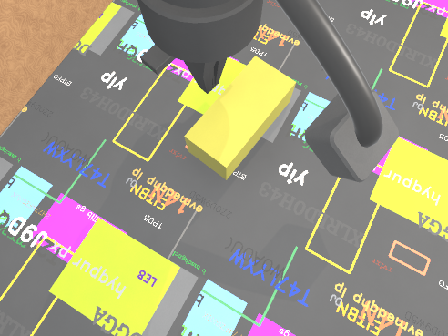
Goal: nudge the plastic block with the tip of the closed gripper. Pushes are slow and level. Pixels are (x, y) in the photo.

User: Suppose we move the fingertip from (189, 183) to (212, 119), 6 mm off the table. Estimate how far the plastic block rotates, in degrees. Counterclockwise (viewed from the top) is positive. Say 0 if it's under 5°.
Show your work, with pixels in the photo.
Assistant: In the photo, it goes mostly up.
The center of mass is at (240, 117). Projected to the push's height, it's at (240, 123).
The push's line passes left of the center of mass.
Pushing up, left of the center of mass, turns it clockwise.
Answer: -21
